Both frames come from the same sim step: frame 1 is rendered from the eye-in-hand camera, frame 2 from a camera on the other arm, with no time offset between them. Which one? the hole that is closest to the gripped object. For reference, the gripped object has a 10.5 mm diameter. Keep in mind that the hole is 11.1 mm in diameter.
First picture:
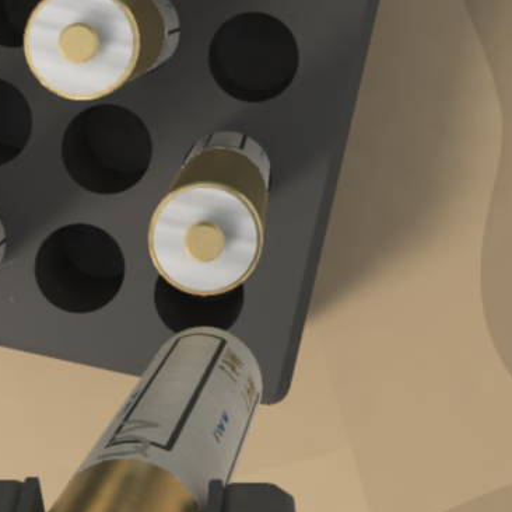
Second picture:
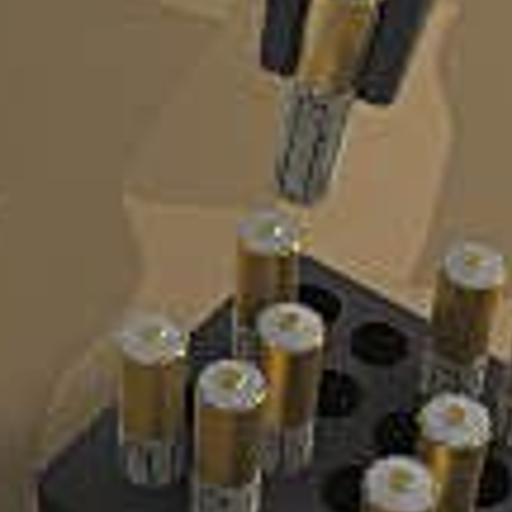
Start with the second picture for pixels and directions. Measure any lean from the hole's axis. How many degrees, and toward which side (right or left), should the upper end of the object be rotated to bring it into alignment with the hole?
6° to the left

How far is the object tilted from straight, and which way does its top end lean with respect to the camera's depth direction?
3 degrees, top end toward the camera

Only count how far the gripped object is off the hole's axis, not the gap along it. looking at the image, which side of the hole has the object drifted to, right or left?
left

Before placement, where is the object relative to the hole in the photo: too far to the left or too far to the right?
It's too far to the left.

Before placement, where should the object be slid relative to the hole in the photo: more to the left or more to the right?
It should be slid more to the right.
